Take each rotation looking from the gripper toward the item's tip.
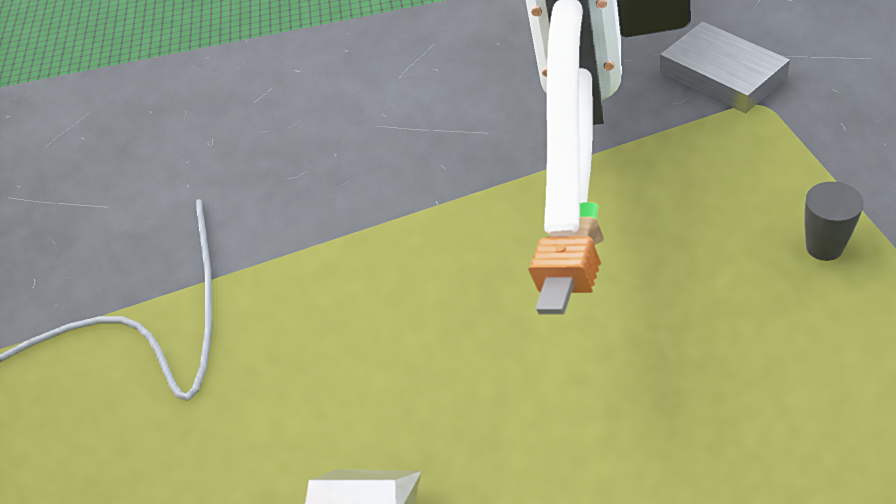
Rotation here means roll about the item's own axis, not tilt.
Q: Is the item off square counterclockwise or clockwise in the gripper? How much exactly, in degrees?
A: Clockwise, 10°
